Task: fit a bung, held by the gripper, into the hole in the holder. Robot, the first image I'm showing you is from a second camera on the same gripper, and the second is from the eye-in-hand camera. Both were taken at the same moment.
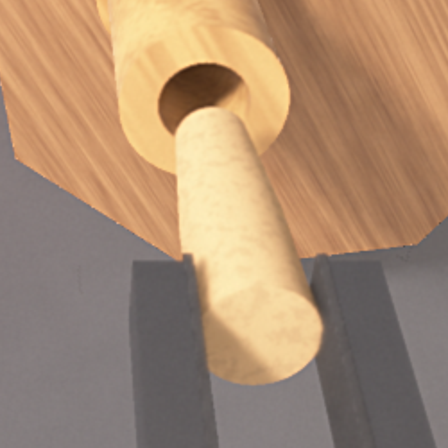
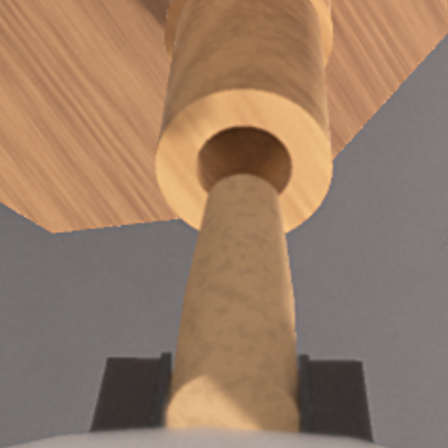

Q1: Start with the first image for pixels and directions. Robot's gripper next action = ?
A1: It's lined up and straight, so push it straight in.
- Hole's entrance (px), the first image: (204, 104)
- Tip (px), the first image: (211, 139)
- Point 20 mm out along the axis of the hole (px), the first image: (221, 175)
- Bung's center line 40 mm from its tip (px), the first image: (255, 325)
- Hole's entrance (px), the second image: (244, 167)
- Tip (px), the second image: (243, 207)
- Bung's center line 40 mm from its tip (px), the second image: (233, 411)
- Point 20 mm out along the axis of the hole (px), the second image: (240, 250)
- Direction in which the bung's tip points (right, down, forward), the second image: [0.00, -0.41, 0.91]
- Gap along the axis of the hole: 10.2 mm
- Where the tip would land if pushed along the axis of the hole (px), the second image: (244, 167)
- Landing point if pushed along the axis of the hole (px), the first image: (203, 104)
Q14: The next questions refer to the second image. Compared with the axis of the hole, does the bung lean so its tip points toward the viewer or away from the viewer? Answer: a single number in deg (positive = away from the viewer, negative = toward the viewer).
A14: 1
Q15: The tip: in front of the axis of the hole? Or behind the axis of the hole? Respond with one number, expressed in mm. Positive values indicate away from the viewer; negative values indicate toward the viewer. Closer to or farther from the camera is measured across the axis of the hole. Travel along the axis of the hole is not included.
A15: -0.1
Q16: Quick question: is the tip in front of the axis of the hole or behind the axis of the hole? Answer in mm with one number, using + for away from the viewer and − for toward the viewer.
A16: -0.1
